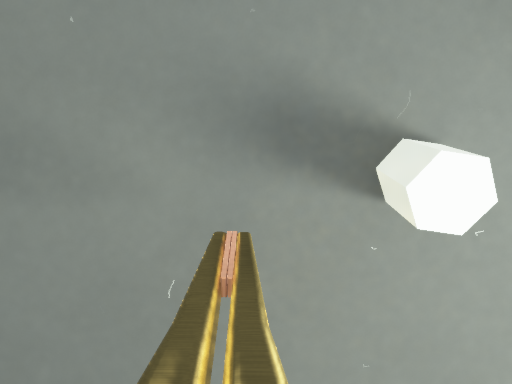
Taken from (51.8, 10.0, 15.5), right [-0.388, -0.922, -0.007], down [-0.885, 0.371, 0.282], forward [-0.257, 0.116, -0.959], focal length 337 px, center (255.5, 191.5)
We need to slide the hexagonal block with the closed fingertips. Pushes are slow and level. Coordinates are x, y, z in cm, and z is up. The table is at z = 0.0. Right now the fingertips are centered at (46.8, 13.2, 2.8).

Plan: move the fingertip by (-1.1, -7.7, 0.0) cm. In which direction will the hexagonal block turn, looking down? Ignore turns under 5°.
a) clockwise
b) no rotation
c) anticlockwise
b

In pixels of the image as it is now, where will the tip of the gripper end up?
(424, 194)
